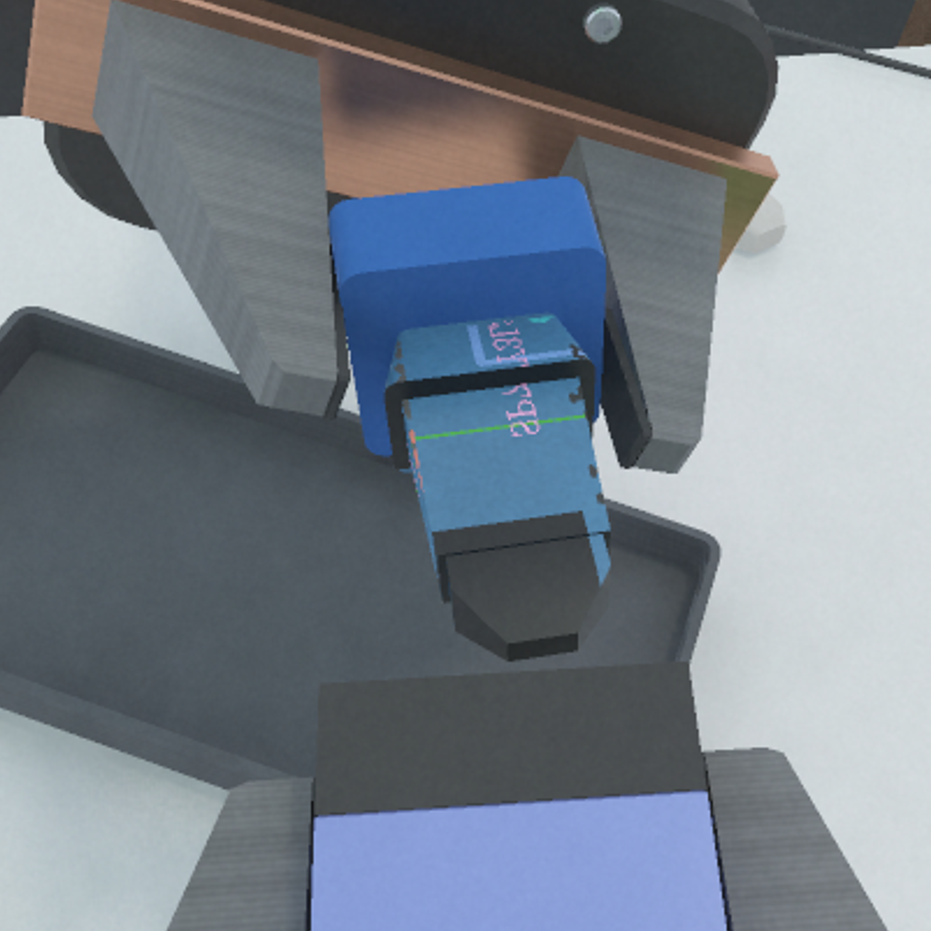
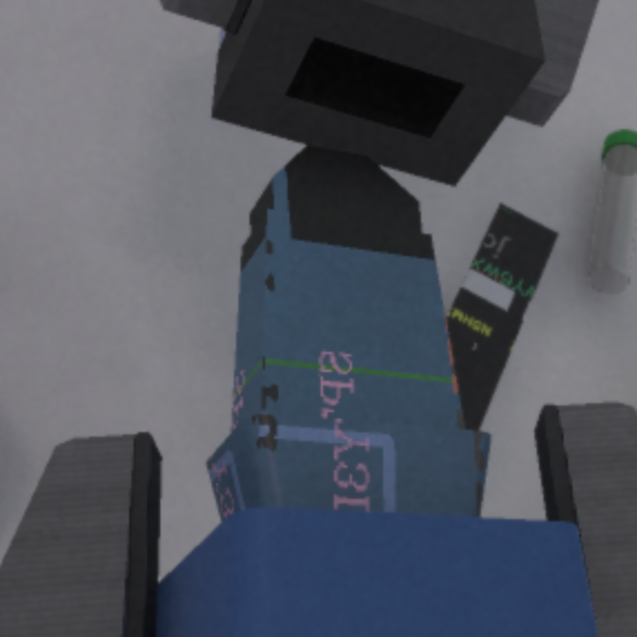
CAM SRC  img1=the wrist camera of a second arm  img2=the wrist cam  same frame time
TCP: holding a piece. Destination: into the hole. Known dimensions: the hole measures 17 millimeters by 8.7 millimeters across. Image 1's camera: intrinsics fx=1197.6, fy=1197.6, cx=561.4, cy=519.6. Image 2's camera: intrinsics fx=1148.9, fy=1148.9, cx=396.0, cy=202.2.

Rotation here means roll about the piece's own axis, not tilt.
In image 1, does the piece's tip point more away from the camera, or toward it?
toward
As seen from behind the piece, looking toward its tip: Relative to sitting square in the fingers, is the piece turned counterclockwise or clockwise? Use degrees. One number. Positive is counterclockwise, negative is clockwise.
-23
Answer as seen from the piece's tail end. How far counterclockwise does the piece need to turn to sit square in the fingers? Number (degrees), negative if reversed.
+23
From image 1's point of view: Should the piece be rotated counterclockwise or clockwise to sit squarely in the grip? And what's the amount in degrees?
clockwise, 23°
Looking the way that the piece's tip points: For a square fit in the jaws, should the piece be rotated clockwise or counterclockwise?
counterclockwise
